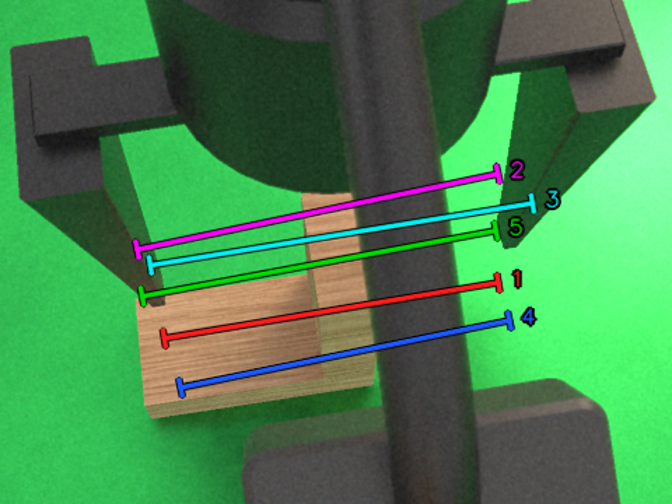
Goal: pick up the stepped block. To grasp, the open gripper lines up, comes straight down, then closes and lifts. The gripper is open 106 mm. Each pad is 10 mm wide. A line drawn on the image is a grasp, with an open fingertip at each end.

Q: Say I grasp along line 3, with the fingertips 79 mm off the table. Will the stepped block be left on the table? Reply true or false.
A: true
